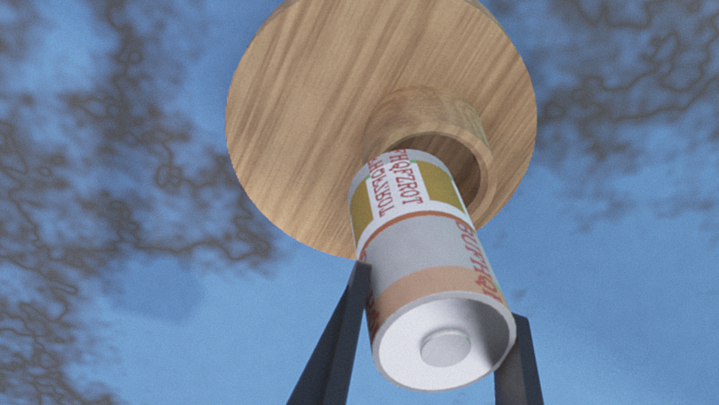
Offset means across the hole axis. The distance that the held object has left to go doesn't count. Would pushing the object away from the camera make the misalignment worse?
No
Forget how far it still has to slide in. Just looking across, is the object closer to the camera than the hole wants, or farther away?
closer
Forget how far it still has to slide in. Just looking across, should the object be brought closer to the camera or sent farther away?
farther away
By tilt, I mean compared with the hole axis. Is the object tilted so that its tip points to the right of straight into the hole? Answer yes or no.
no
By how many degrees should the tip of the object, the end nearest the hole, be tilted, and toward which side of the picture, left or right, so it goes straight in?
7° to the right
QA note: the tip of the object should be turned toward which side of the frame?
Right
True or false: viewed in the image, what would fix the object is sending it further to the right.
True
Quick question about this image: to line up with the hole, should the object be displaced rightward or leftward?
It should be displaced rightward.
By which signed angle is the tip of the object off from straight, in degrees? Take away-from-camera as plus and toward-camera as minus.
-2°
